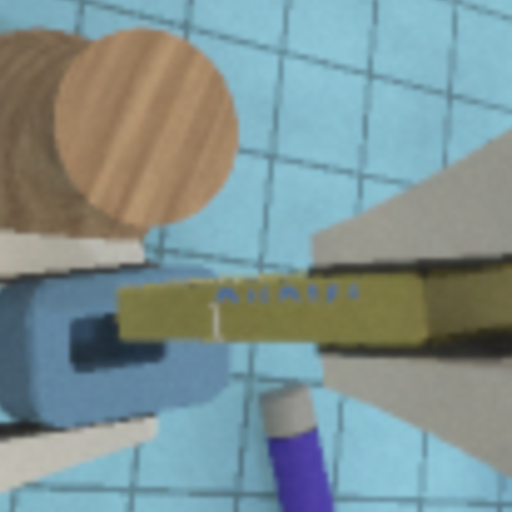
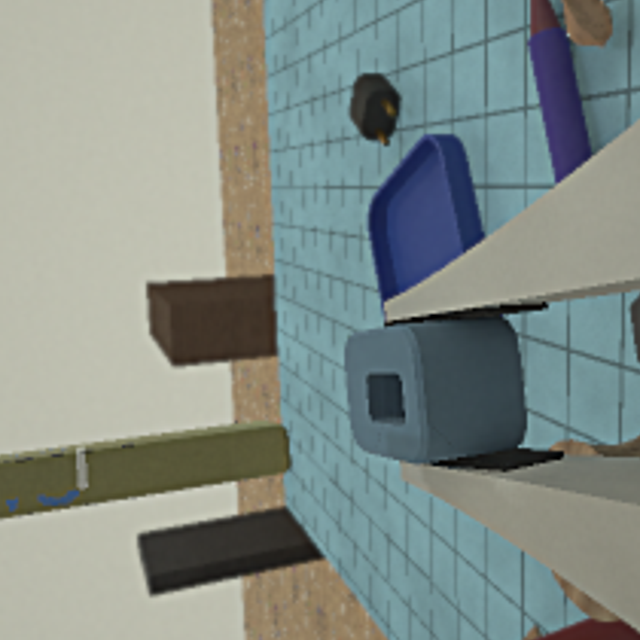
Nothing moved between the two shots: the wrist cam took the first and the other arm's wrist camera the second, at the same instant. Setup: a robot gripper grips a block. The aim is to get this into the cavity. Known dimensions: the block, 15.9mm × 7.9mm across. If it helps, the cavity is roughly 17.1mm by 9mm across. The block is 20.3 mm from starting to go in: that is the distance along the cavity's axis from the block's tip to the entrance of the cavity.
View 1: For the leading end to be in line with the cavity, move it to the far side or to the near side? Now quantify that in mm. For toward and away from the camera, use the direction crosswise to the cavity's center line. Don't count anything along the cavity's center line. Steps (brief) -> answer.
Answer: View 1: leading end at (162, 308), cavity at (118, 340)
View 2: leading end at (279, 444), cavity at (384, 398)
Let g be the gap along the axis, d the offset away from view 1's camera, and s the offset downward in view 1
s ≈ -5.1 mm
In view 1 it looks 6.3 mm out along the axis: 0.41 g + 0.91 d + 0.03 s = 6.3
In view 2 it looks 18.5 mm out along the axis: 0.93 g + 0.36 d - 0.07 s = 18.5
Solving: g = 20.3 mm, d = -2.1 mm
Final answer: Far side, 2.1 mm

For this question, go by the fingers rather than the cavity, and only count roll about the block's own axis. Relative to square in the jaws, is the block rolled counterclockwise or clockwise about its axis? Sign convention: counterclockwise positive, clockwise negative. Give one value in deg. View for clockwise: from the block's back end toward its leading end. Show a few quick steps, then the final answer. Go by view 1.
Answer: Across its leading end, its midline runs from (161, 289) to (164, 327)
Square in the fingers, that would run from (161, 289) to (164, 327)
So it's rolled about 0°
Final answer: 0

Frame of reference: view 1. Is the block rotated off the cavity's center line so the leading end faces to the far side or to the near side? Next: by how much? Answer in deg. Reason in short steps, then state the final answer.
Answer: Leading end at (162, 308)
50 mm back along its center line: (350, 304)
If it were straight, that would be at (344, 306)
The difference has a component of 5.3 px to the far side
At about 6.86 px/mm, that's 5.3 / 6.86 = 0.8 mm
Its back end leans asin(0.8 / 50) = 1° that way, so its leading end points to the near side
Final answer: Near side, 1°
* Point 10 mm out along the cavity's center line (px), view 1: (144, 341)
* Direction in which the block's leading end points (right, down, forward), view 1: [-0.58, 0.13, 0.80]
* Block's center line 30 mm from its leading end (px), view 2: (88, 472)
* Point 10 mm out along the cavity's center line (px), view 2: (332, 405)
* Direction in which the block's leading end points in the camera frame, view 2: [0.92, -0.08, 0.38]
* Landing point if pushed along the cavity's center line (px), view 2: (390, 428)
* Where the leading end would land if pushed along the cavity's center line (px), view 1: (108, 308)
